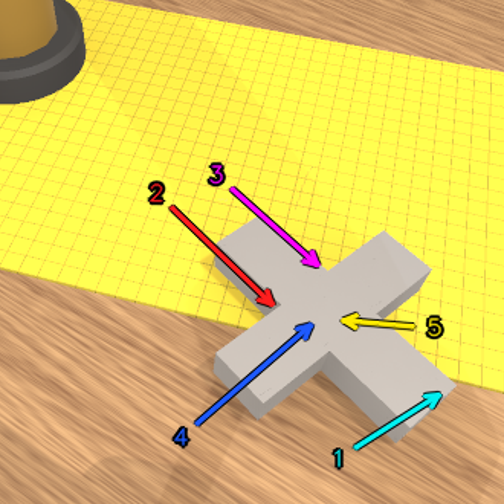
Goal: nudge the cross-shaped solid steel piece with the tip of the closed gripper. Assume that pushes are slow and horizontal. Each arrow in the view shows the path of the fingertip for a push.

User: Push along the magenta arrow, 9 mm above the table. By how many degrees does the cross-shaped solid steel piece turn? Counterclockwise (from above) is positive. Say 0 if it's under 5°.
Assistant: 0
